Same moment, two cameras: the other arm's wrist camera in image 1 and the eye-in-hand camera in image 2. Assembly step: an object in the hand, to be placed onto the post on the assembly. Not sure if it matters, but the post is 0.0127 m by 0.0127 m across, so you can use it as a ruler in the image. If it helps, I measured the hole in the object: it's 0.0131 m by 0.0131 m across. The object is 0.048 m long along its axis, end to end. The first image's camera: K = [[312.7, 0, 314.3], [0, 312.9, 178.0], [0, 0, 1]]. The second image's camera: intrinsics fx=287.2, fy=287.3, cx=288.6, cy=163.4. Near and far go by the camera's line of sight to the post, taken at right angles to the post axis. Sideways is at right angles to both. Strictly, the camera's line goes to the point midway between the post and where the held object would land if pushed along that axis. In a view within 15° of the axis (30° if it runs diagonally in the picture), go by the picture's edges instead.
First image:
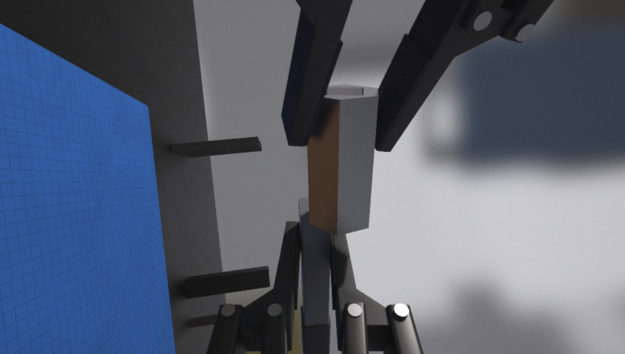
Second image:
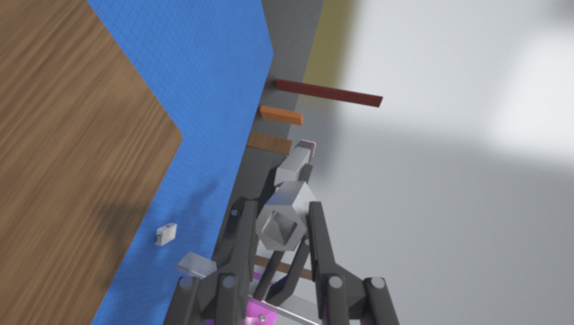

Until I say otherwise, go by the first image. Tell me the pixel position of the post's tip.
(314, 205)
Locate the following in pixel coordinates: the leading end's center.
(339, 216)
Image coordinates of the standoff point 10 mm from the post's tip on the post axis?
(314, 185)
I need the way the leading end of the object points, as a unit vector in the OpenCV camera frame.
[0.01, 0.90, 0.44]
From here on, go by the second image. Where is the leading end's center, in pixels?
(295, 198)
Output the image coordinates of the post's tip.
(285, 179)
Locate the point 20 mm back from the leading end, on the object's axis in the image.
(289, 208)
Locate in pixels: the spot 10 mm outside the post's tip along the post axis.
(281, 184)
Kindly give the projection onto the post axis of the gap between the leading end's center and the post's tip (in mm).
1.1
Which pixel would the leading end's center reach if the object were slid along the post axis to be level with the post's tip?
(295, 197)
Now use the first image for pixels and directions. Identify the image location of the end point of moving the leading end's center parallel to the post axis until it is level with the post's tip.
(339, 219)
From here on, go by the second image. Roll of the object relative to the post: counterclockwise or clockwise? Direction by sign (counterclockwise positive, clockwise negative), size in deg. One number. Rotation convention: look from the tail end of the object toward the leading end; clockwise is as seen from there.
-16.1
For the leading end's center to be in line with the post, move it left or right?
Left
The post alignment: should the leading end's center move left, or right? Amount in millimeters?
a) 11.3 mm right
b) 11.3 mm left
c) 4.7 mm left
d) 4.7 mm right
b
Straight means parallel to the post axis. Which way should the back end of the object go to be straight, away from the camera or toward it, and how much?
Away from the camera, 4.2 degrees.
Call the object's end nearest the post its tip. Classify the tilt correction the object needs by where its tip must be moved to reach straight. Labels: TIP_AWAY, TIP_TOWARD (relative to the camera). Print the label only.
TIP_TOWARD
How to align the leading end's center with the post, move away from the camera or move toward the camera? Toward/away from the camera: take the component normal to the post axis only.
Toward
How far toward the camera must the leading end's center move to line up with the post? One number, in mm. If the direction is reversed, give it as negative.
7.2
